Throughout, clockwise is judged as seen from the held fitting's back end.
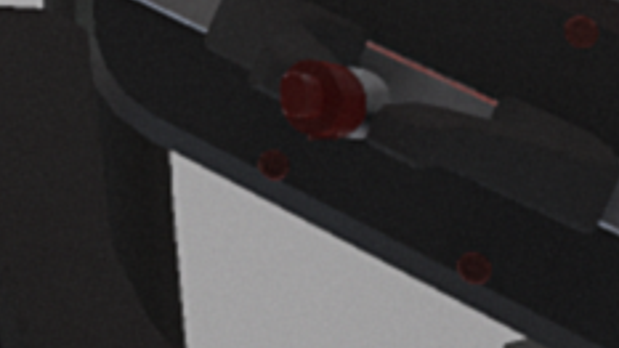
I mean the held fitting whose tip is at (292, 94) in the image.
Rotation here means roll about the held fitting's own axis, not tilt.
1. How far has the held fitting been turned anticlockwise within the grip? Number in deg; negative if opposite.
-26

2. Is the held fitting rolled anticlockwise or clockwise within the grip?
Clockwise
